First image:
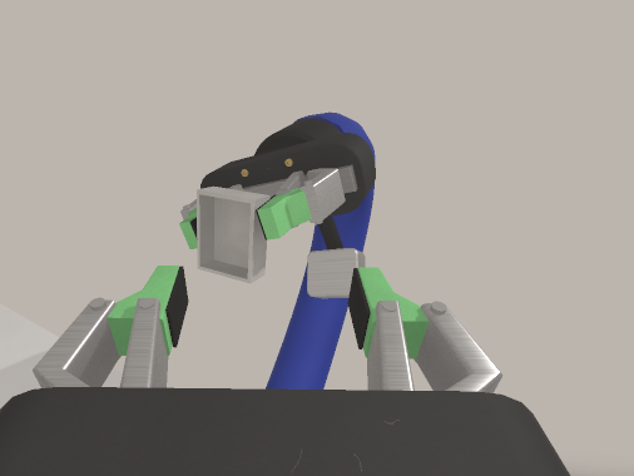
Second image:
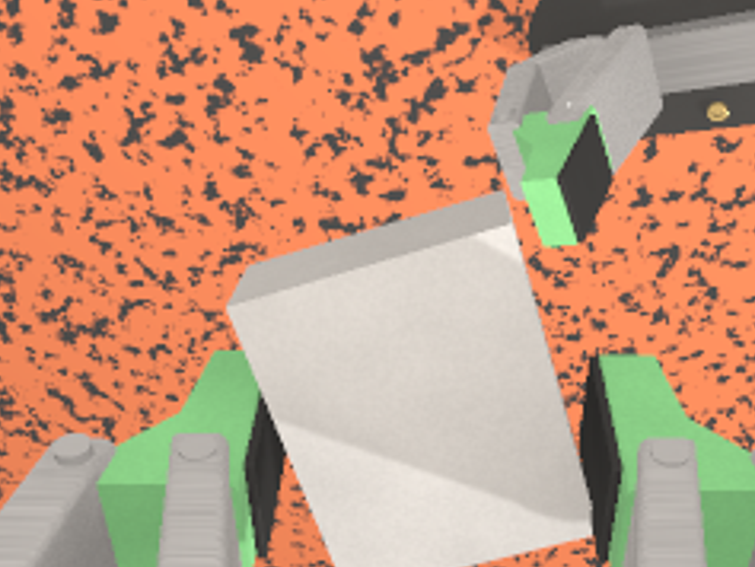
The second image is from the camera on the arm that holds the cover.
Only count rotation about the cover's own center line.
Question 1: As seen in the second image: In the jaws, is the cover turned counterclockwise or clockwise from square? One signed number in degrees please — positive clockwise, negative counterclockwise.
-18

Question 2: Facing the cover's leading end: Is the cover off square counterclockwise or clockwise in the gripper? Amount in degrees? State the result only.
Clockwise, 18 degrees

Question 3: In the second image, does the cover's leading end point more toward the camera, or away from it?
Away

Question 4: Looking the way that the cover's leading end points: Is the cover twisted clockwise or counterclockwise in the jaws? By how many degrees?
Counterclockwise, 18 degrees
